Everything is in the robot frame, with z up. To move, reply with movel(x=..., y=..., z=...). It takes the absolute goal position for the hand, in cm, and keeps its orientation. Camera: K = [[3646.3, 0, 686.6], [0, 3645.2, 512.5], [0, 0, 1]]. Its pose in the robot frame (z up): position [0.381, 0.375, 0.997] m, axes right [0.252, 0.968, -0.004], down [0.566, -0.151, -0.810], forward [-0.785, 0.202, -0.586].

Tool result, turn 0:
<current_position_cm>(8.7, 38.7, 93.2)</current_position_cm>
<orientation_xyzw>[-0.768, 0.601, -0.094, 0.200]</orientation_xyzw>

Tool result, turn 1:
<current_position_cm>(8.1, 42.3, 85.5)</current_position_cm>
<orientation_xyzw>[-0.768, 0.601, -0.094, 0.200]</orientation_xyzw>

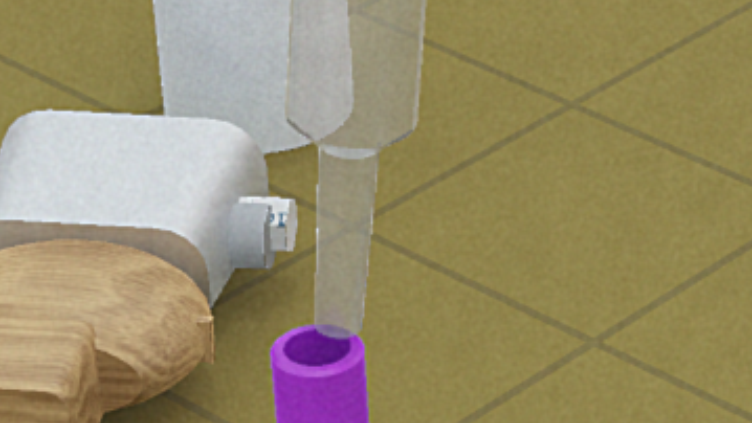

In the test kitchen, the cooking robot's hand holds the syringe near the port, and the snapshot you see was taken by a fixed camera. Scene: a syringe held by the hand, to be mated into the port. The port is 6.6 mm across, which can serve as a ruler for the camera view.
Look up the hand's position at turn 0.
(8.7, 38.7, 93.2)

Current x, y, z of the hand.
(8.1, 42.3, 85.5)
